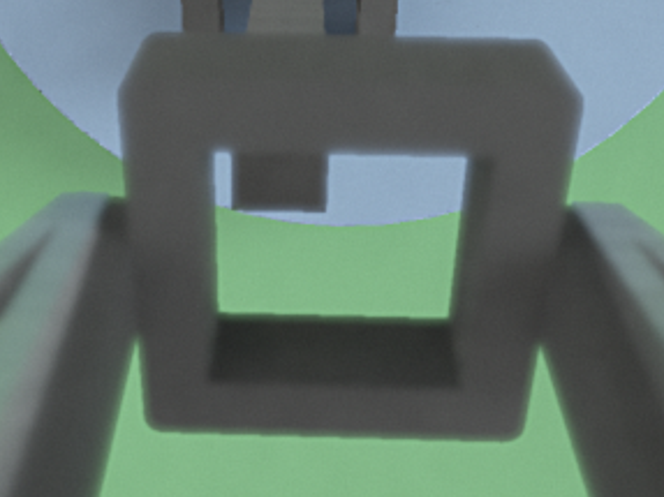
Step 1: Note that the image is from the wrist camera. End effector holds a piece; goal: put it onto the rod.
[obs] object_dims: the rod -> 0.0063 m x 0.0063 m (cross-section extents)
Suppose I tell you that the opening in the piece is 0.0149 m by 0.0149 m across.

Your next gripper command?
Shift the piece 3.6 mm to the left. Then push it straight on.
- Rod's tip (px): [279, 168]
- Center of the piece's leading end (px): [337, 214]
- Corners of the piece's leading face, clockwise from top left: [140, 30], [553, 37], [500, 367], [162, 358]
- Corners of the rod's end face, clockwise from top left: [230, 123], [329, 124], [326, 212], [231, 210]
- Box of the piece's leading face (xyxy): [140, 30, 553, 367]
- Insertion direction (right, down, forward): [0.03, -0.50, 0.87]
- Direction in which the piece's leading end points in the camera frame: [0.03, -0.50, 0.87]
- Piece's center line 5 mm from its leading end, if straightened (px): [339, 257]
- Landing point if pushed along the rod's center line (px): [335, 178]
